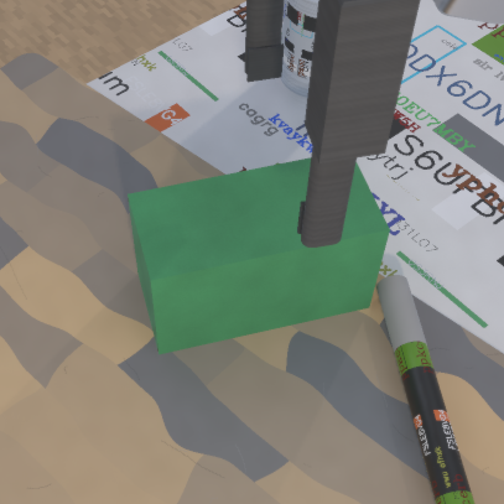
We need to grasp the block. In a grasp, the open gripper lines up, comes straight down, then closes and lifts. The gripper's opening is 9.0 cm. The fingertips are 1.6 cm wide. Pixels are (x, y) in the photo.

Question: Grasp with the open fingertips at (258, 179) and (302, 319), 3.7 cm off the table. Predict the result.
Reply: It's held firmly, and lifts cleanly.
